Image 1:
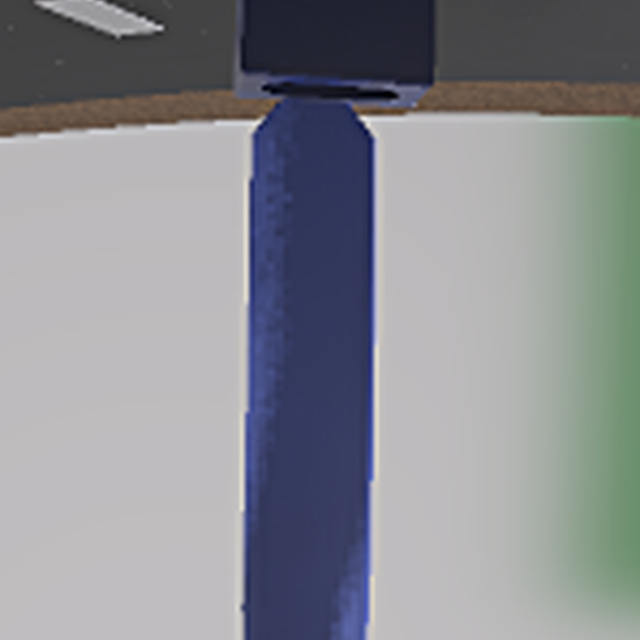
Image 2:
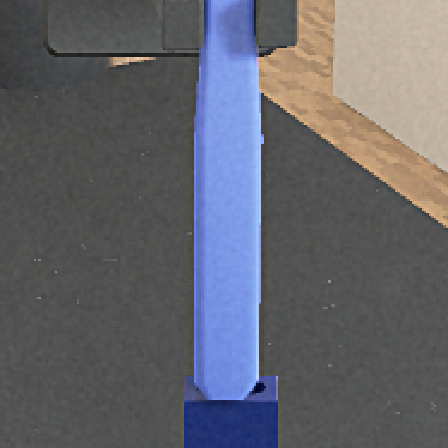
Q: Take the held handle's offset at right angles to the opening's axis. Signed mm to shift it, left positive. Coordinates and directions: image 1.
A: -1.9 mm

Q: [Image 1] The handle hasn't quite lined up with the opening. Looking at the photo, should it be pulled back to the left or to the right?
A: It should be pulled back to the right.

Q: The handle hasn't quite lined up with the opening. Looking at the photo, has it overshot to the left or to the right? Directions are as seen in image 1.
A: It has overshot to the left.

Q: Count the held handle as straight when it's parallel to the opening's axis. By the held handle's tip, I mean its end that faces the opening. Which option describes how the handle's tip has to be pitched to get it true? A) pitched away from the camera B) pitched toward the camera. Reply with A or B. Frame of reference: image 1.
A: B

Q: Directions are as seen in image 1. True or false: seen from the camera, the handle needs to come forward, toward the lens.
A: True

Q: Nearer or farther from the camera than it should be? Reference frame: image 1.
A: farther

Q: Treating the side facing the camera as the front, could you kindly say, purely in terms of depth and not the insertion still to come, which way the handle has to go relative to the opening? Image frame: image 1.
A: Toward the front
